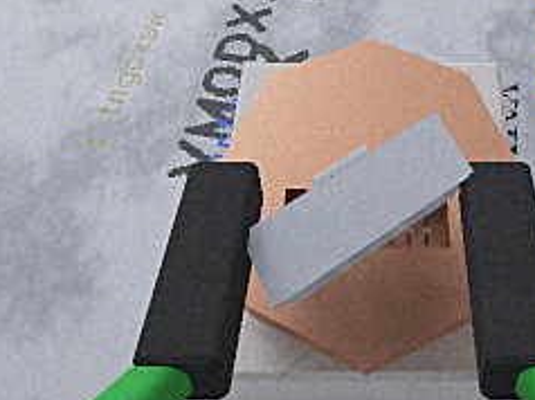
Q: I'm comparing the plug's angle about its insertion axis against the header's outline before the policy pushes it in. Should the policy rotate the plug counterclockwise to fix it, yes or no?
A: No.
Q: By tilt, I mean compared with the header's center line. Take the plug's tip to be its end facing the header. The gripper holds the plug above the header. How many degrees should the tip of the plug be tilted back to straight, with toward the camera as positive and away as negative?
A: +11°
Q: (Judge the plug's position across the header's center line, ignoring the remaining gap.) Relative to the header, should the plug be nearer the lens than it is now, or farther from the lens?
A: Farther
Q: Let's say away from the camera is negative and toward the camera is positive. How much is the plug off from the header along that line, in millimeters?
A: +3 mm
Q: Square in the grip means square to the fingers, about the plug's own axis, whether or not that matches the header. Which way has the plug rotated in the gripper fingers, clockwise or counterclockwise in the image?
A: Counterclockwise
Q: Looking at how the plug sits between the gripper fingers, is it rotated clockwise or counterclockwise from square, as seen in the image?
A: Counterclockwise
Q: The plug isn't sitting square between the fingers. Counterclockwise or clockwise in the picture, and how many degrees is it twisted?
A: Counterclockwise, 31°
